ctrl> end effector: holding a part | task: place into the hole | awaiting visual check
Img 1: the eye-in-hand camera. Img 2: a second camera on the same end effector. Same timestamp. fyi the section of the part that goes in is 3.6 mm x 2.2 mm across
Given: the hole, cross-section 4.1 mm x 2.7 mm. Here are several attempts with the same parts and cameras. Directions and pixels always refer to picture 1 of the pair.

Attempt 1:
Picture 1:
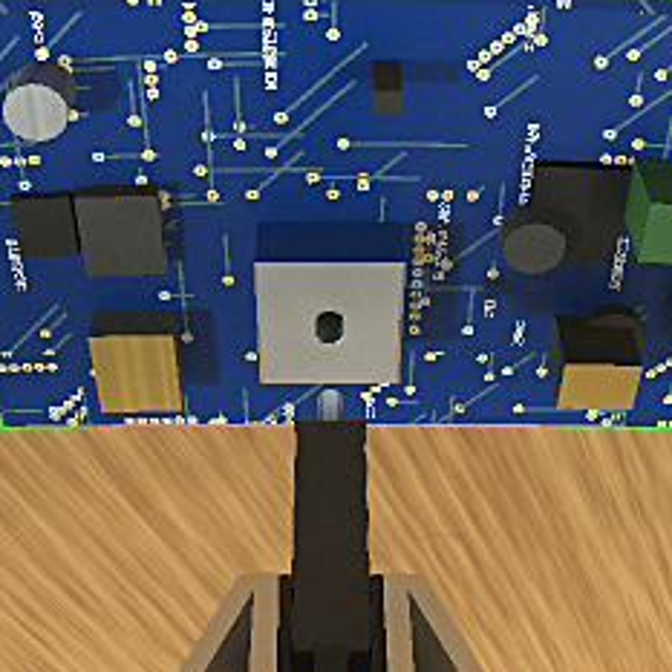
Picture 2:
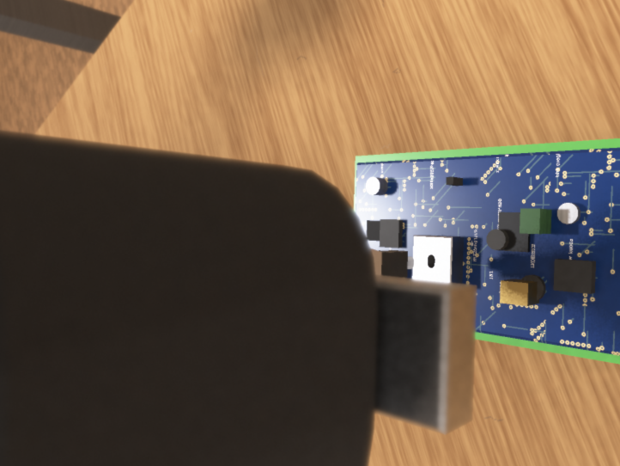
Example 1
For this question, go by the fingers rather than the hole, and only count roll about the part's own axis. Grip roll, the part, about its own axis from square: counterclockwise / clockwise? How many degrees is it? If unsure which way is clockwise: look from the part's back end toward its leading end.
0°
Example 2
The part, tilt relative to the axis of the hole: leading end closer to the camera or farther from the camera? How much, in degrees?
0°
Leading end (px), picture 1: (330, 403)
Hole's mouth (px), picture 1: (329, 327)

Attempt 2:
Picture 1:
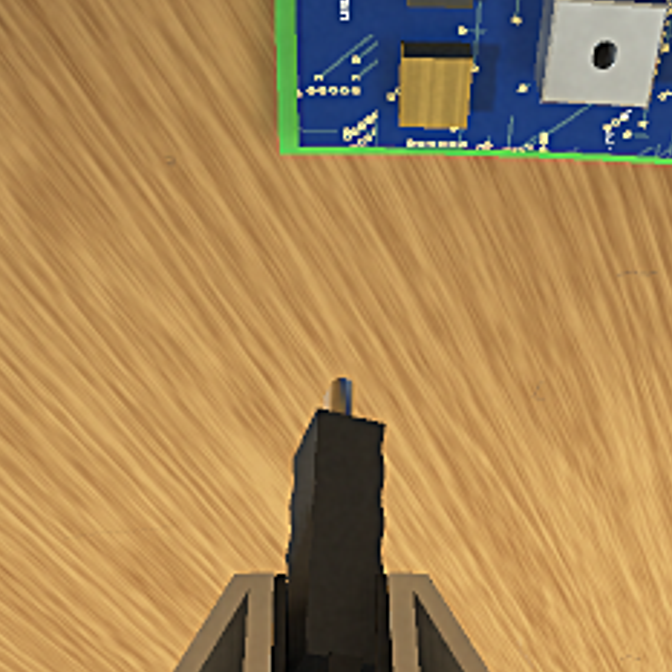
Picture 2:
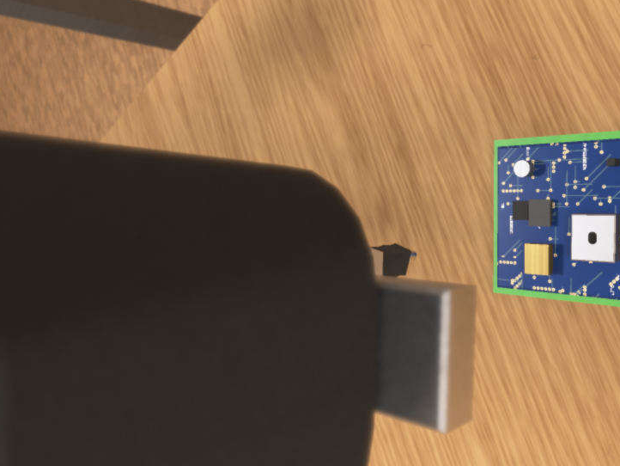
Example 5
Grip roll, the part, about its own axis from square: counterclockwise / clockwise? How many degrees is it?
18° clockwise
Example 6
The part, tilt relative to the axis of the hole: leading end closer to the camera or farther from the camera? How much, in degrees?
0°
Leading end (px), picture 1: (339, 390)
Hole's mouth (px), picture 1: (604, 55)

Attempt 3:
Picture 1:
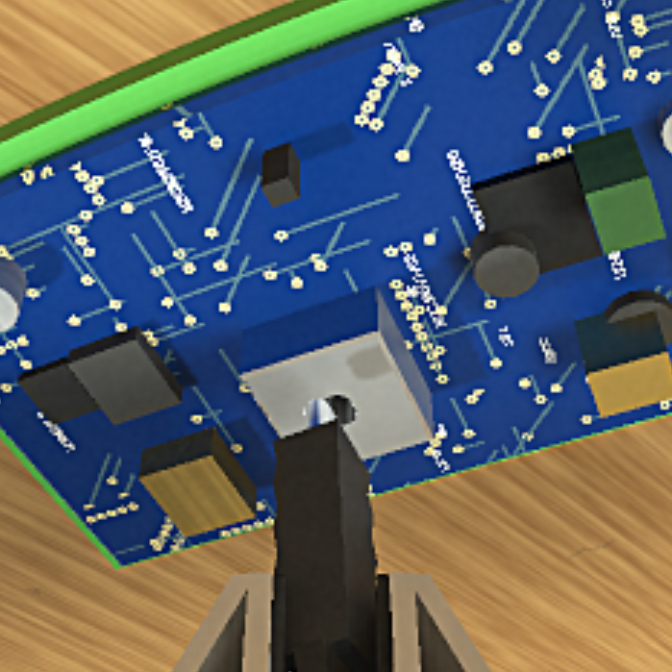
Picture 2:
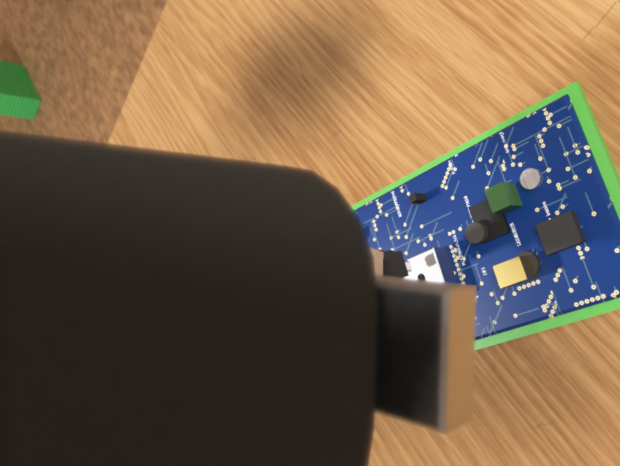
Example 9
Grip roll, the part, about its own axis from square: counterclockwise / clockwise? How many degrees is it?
24° counterclockwise
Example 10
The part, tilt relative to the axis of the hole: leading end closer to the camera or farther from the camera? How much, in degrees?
3° farther
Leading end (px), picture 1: (320, 412)
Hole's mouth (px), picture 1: (339, 410)

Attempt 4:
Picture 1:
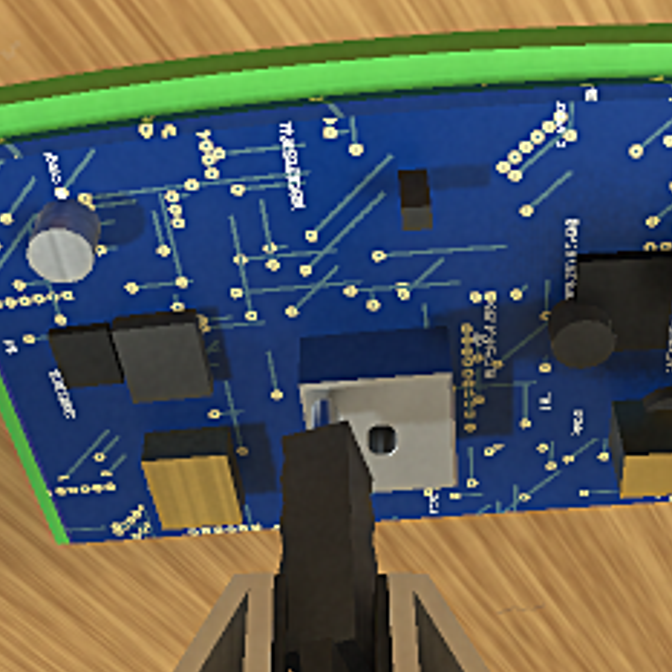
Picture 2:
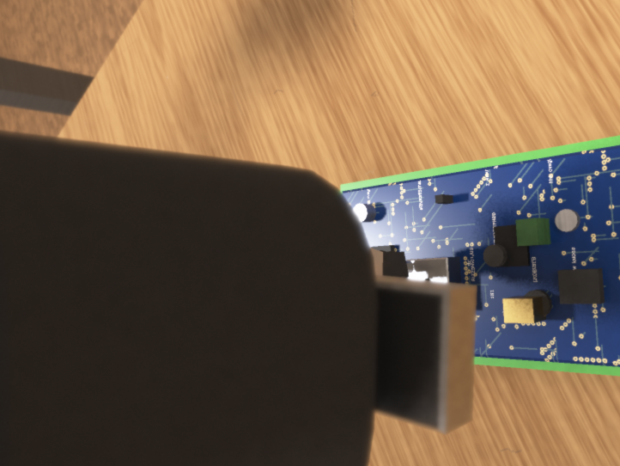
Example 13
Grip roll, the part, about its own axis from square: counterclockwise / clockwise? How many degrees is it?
18° counterclockwise
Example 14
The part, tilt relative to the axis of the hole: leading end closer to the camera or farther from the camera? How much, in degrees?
3° farther
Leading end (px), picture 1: (326, 412)
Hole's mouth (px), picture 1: (382, 440)

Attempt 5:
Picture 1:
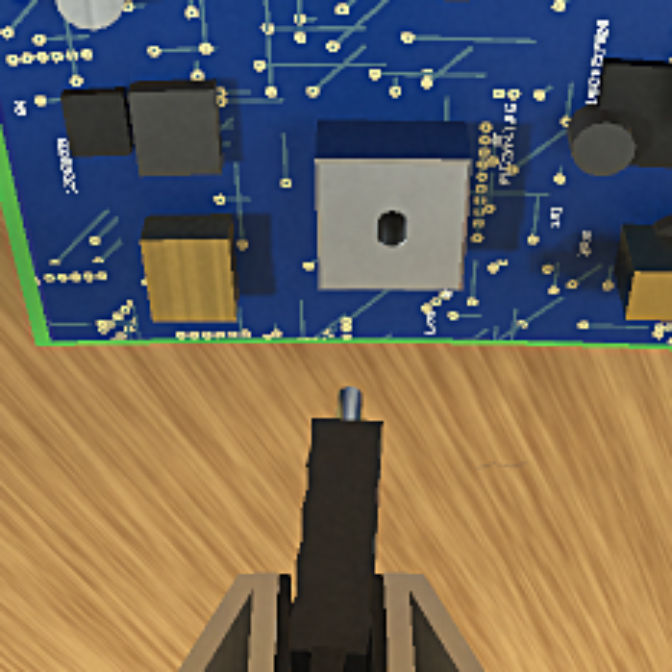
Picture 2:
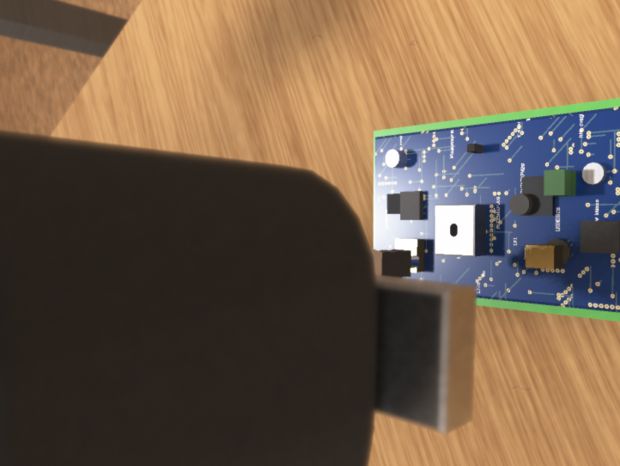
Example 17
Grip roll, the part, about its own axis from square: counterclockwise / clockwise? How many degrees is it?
0°
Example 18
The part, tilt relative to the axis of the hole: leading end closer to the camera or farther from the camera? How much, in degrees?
0°
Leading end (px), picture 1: (350, 400)
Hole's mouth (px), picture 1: (392, 229)

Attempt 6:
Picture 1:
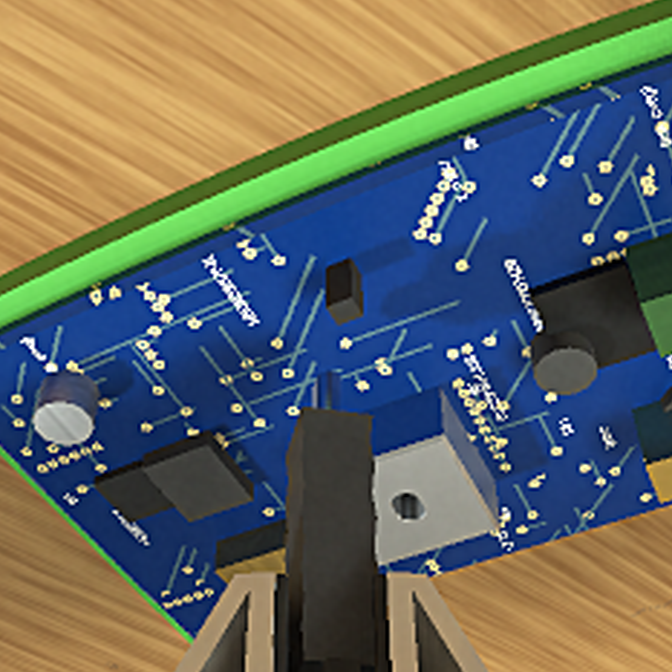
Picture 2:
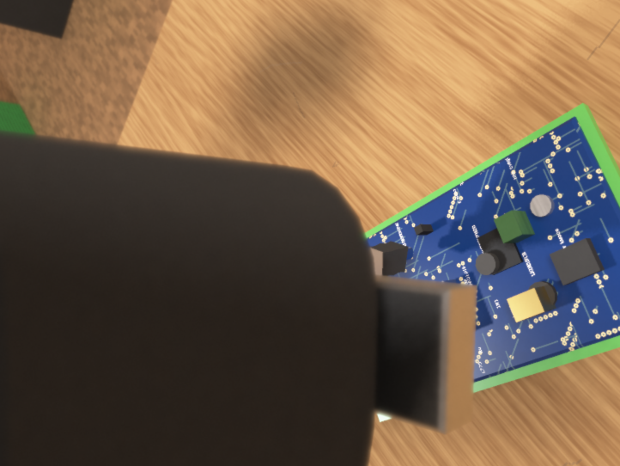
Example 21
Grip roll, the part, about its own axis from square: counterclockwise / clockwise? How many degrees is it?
12° clockwise
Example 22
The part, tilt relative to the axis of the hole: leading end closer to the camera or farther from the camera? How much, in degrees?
7° closer
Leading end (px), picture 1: (327, 383)
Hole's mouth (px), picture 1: (408, 507)
